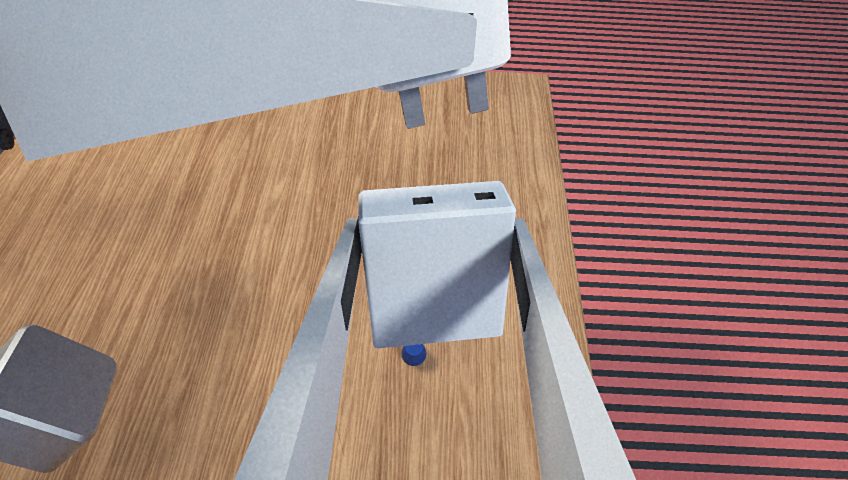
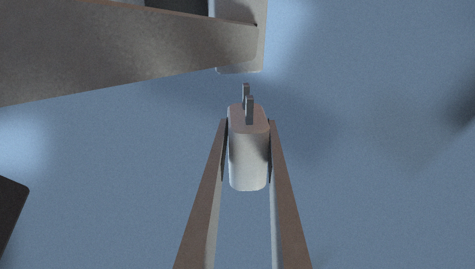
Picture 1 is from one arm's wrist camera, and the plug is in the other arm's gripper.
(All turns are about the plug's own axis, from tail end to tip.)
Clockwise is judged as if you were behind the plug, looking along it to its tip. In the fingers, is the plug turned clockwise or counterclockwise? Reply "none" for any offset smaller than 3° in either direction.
clockwise
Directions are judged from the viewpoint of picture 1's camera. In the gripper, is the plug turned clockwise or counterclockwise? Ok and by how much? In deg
6° clockwise
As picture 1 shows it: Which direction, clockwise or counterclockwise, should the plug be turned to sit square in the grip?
counterclockwise
